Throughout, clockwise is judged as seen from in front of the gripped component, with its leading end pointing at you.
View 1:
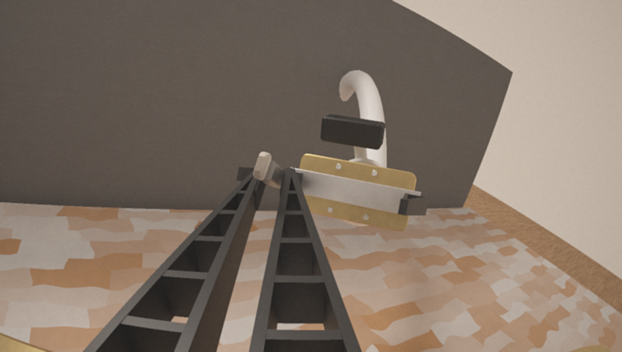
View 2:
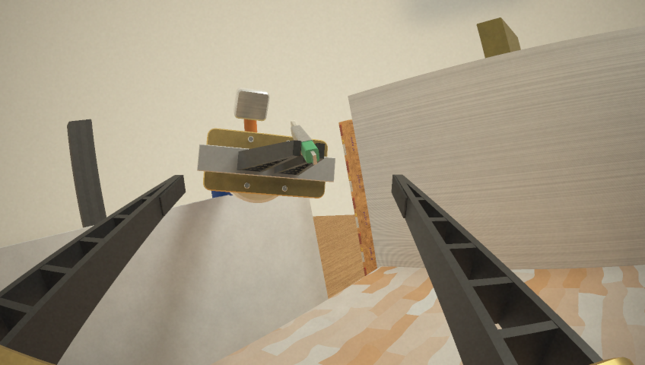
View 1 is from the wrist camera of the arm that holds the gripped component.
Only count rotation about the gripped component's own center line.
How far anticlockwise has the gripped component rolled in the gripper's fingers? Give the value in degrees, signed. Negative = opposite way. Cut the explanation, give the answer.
18.3
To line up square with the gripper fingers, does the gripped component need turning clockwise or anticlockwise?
Clockwise
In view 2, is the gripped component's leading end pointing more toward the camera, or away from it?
Toward
